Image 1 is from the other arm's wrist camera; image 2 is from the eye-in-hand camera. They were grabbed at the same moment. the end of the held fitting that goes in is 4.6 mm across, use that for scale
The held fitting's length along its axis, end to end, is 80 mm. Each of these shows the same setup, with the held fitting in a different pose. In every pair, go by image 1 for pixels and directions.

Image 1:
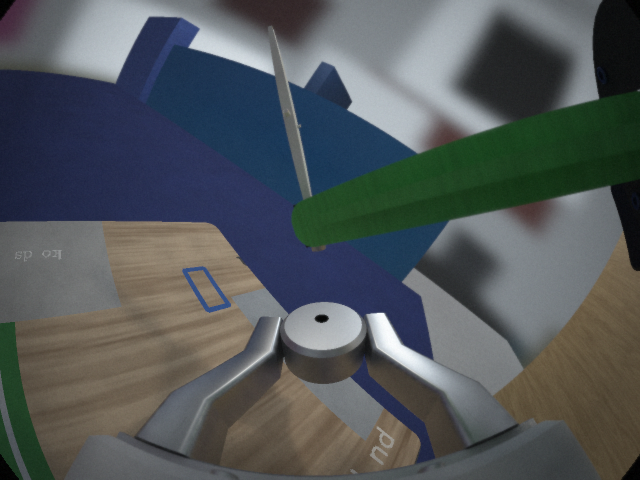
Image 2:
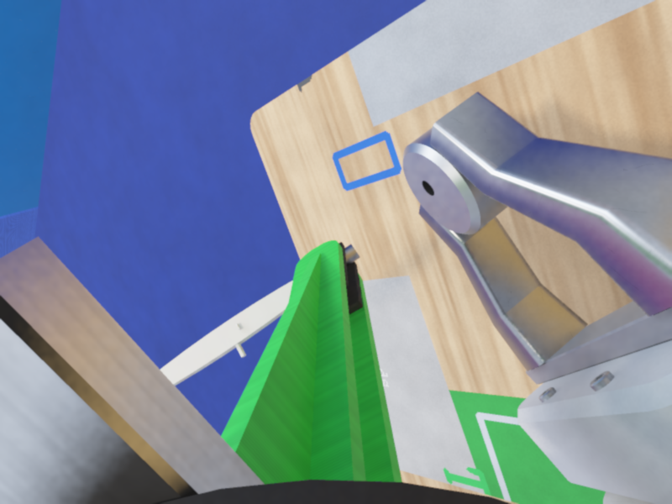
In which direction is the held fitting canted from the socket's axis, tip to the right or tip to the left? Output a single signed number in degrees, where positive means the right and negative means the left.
+10

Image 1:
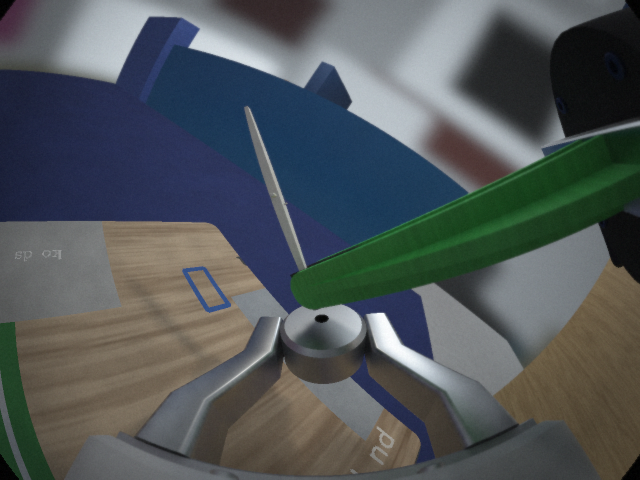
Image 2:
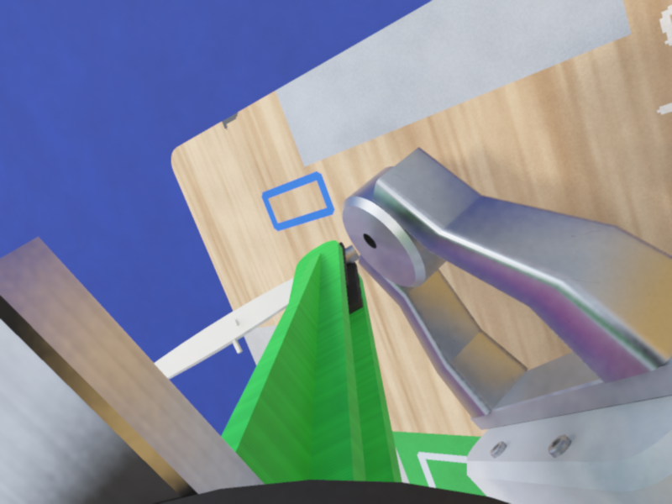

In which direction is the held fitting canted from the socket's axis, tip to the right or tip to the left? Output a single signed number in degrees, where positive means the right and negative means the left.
+18

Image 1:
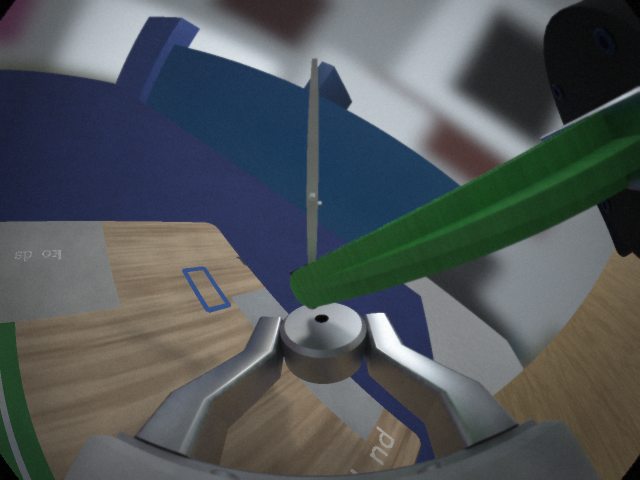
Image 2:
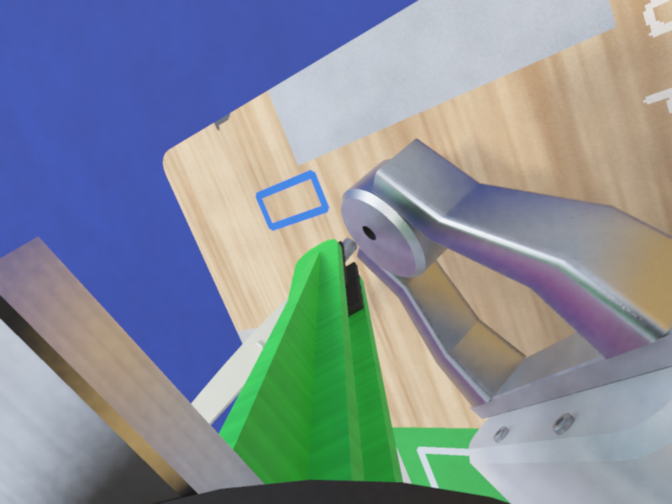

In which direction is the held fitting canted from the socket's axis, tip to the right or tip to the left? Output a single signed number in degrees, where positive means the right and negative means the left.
-3

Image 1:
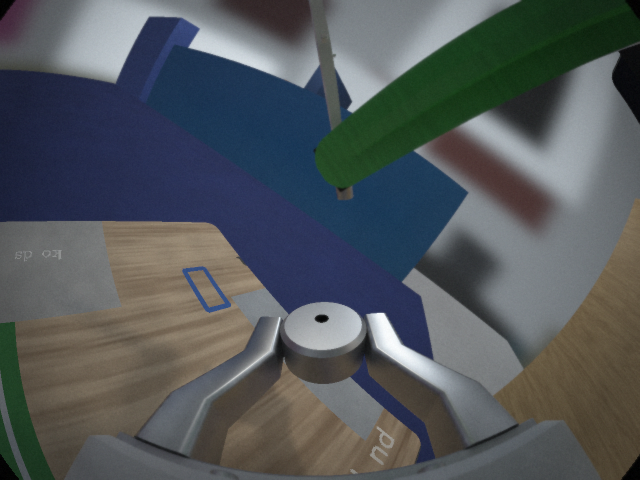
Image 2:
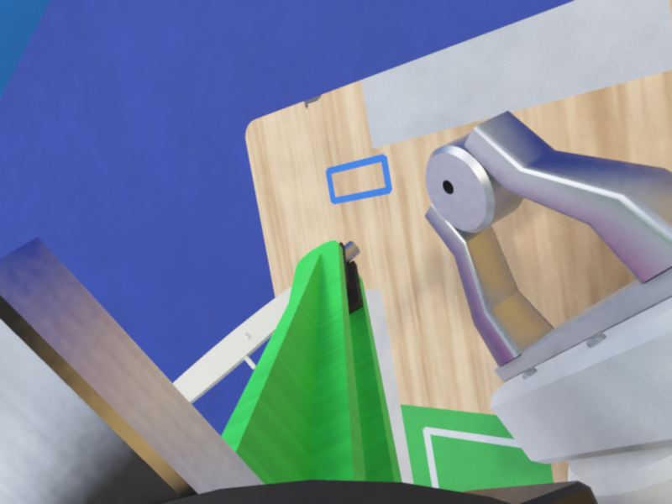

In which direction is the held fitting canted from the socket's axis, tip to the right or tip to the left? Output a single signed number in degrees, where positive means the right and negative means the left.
+6

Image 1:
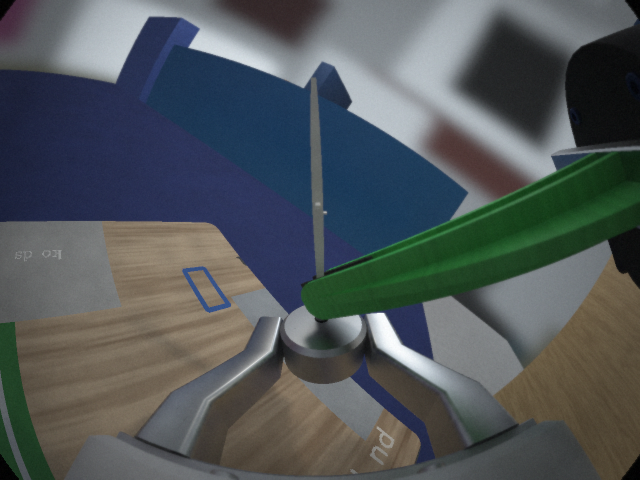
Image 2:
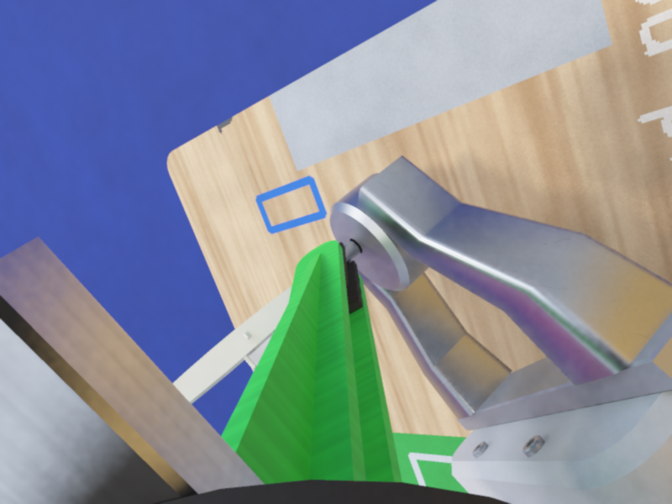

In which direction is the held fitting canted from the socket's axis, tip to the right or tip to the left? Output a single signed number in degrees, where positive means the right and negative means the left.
0

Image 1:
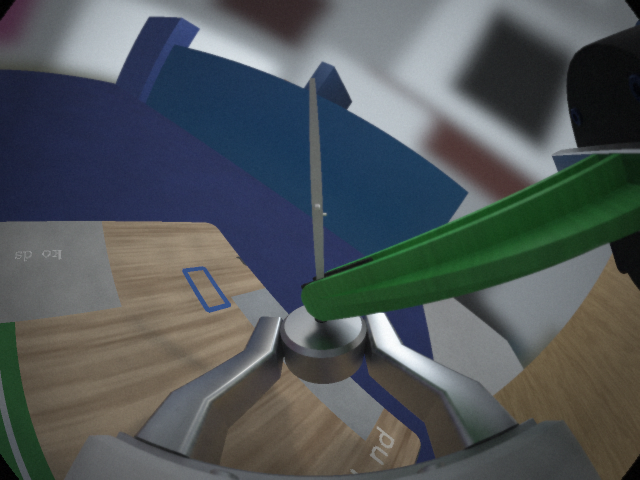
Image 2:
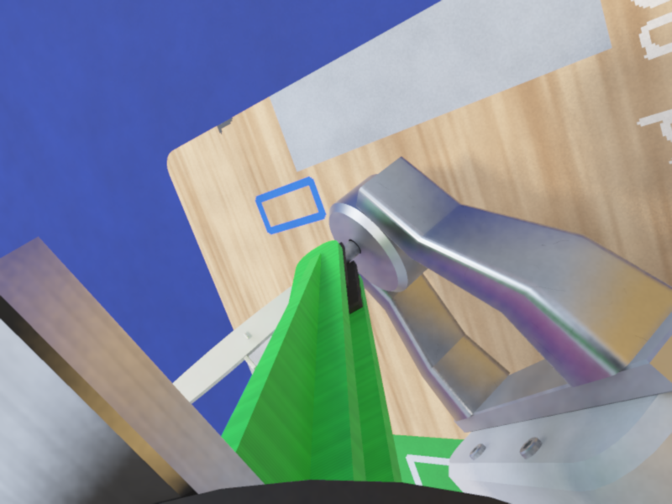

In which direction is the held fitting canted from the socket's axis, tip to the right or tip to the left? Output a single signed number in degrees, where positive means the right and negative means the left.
0
